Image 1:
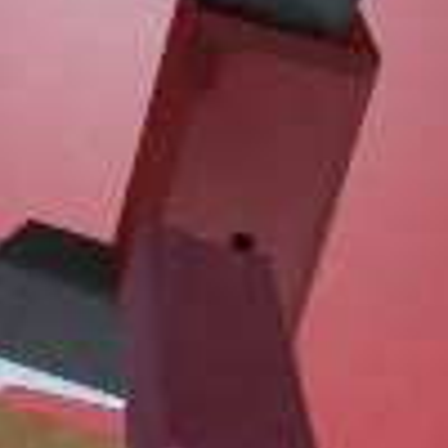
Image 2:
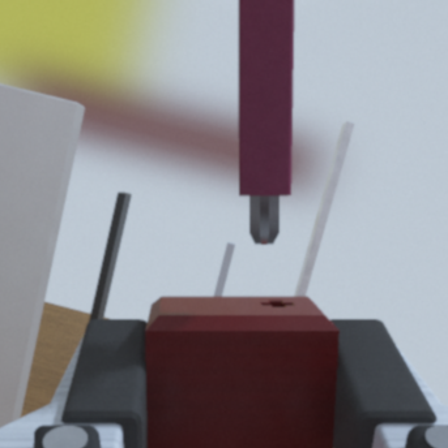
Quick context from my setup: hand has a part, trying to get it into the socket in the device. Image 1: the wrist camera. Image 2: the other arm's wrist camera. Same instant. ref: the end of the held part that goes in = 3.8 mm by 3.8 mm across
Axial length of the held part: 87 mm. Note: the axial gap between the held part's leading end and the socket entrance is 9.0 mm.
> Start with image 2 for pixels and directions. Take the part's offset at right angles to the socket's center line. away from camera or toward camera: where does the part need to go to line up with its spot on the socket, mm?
away from camera, 5 mm
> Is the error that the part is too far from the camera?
No
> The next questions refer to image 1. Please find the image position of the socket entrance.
[236, 261]
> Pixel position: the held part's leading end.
[191, 252]
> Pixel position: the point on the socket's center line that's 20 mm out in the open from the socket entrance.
[253, 353]
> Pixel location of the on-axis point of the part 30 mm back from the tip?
[213, 400]
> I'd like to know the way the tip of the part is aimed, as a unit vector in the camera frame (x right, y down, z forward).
[-0.02, -0.44, 0.90]
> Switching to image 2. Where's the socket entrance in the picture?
[277, 303]
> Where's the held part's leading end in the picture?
[264, 243]
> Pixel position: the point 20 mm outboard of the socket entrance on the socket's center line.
[282, 155]
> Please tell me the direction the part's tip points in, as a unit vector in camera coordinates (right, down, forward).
[0.02, 0.98, 0.22]
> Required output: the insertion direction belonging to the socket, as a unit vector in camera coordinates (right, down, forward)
[0.00, 0.98, 0.22]
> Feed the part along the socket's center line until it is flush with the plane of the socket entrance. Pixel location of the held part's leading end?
[262, 311]
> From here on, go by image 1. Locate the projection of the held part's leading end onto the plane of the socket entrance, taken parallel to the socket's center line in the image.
[187, 215]
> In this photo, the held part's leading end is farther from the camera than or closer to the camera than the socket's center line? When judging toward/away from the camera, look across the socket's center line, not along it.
Closer
